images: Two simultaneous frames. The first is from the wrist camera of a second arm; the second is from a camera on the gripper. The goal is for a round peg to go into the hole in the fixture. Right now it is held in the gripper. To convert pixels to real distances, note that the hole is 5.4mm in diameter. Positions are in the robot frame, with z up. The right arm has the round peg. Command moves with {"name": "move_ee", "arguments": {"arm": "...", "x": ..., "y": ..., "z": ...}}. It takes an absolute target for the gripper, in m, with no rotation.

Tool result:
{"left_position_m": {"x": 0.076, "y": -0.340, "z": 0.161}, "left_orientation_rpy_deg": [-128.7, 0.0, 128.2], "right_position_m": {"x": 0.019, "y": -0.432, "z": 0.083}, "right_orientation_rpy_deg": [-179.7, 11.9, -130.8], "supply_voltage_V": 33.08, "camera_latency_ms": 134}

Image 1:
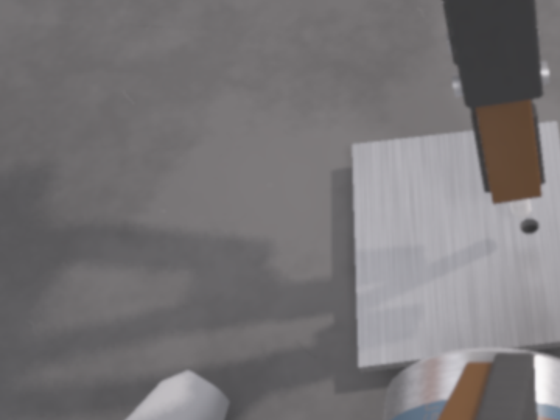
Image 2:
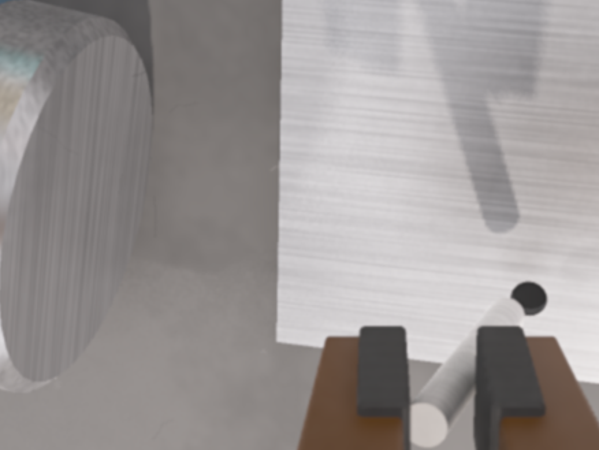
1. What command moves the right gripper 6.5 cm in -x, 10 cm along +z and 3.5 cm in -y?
{"name": "move_ee", "arguments": {"arm": "right", "x": -0.046, "y": -0.467, "z": 0.183}}
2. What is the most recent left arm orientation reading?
[-128.7, 0.0, 128.2]
